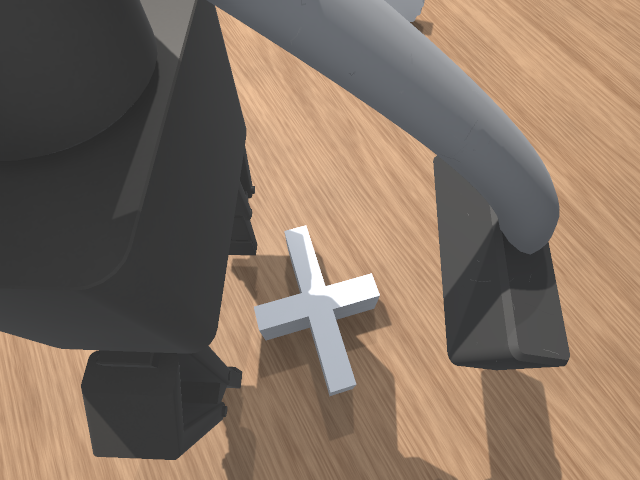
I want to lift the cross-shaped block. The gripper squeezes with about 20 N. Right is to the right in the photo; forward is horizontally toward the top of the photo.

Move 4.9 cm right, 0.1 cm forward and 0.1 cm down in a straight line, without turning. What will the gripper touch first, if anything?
The cross-shaped block
